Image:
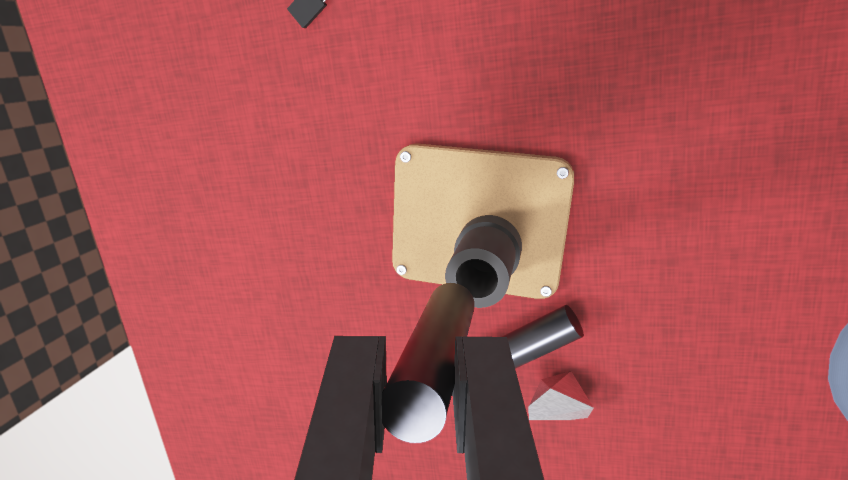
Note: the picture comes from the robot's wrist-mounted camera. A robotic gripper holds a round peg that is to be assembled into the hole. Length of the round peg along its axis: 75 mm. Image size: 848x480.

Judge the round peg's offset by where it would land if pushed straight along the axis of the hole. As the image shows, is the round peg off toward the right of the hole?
No
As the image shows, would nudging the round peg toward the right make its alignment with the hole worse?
No
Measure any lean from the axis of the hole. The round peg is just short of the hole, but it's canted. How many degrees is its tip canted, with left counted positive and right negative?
+2°
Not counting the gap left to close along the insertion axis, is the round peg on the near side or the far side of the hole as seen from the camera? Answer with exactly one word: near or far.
far
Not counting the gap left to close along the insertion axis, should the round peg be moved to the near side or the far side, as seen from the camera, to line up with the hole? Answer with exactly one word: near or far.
near
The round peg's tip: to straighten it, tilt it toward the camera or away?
Toward, by 7°.
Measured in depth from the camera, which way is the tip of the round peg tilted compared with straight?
Away from the camera
